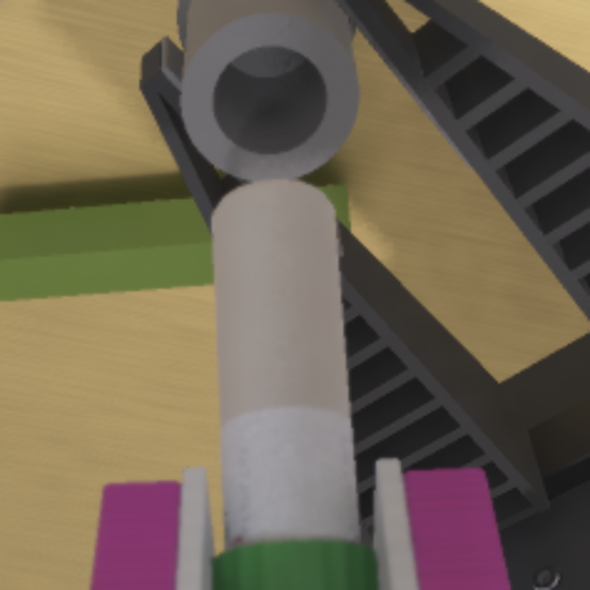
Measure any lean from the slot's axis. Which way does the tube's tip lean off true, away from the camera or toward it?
Toward
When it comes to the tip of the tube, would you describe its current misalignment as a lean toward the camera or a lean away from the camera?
Toward
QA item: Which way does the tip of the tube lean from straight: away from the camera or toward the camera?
The tip leans 29° toward the camera.
